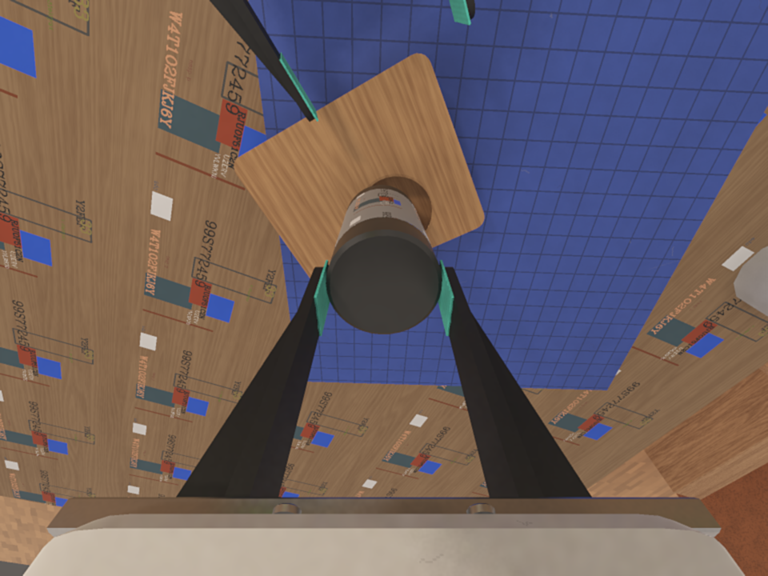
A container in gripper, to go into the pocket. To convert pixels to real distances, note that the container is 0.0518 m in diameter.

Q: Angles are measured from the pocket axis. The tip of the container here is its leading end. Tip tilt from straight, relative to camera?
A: 5° away from the camera.
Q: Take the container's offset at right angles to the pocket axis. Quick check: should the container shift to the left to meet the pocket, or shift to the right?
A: It should shift to the right.
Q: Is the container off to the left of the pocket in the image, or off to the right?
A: It's off to the left.
